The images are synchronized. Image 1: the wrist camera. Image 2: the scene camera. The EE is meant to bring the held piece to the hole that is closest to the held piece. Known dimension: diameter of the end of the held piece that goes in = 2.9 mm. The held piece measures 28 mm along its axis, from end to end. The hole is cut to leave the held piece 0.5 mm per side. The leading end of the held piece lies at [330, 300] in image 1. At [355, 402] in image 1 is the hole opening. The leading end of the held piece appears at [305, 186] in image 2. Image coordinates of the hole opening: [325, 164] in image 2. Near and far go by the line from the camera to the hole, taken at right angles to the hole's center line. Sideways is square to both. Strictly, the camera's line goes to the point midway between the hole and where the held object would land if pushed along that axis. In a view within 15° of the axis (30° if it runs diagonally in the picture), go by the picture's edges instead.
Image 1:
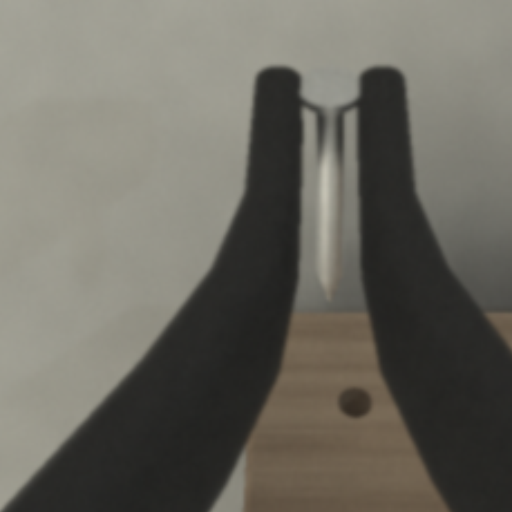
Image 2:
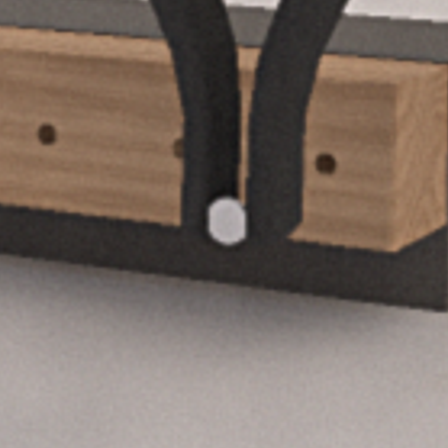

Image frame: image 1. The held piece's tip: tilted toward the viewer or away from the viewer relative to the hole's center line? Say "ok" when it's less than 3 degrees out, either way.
ok
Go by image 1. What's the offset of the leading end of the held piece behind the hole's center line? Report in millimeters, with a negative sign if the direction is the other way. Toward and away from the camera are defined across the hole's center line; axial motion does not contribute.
0.5
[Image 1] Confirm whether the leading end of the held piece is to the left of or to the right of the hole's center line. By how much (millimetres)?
left, 3.2 mm
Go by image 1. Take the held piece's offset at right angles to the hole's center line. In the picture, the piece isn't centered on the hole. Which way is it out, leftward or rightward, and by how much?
Leftward, 3.2 mm
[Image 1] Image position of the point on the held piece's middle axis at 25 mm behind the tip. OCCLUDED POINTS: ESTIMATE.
[330, 113]
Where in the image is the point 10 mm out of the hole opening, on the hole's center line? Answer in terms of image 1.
[358, 336]
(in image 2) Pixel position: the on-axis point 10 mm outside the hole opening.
[299, 175]
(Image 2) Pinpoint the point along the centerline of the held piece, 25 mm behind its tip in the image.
[236, 217]
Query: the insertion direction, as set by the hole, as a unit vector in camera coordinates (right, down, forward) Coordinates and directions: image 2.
[0.42, -0.06, 0.91]
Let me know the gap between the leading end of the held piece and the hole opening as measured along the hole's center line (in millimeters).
14.6 mm
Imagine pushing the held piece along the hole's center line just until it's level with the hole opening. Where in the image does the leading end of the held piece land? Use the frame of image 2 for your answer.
[343, 170]
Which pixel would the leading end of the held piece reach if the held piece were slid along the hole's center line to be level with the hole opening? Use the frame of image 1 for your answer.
[327, 396]
